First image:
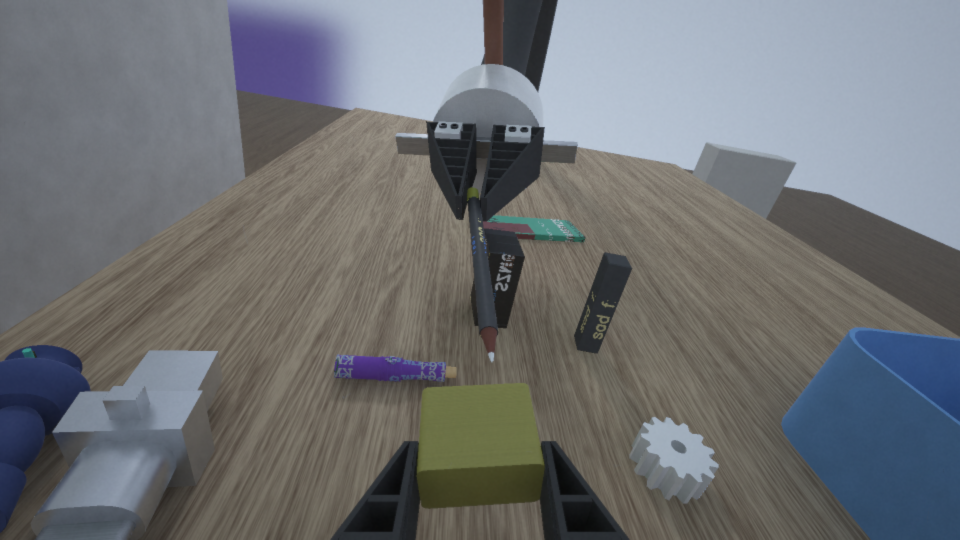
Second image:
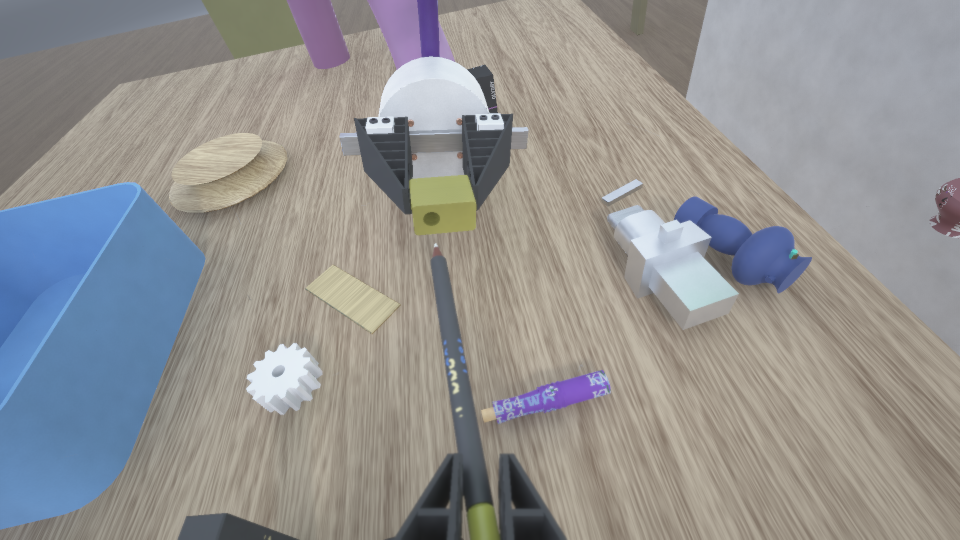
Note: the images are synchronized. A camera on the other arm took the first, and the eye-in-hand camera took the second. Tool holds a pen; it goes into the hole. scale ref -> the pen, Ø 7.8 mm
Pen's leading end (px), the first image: (492, 361)
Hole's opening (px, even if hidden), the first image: (497, 402)
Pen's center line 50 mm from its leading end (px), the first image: (482, 279)
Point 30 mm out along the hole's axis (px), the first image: (490, 340)
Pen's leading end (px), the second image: (435, 243)
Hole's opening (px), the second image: (431, 219)
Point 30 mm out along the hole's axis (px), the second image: (437, 254)
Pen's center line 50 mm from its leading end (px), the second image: (447, 312)
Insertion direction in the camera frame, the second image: [-0.17, -0.67, 0.72]
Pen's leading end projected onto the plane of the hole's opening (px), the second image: (432, 221)
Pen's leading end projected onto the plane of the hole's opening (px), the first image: (497, 405)
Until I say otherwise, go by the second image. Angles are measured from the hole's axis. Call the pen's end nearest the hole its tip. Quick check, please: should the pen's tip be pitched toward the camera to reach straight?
Yes
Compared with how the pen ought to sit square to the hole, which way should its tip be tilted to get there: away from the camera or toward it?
Toward it
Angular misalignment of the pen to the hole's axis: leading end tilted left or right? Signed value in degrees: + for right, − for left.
-1
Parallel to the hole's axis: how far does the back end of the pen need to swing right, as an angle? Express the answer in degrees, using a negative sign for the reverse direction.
-1
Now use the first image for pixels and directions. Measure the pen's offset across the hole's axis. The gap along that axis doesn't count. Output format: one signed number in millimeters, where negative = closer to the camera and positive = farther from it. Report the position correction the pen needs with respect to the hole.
-1.5
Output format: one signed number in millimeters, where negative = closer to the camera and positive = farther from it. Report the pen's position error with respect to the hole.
1.5
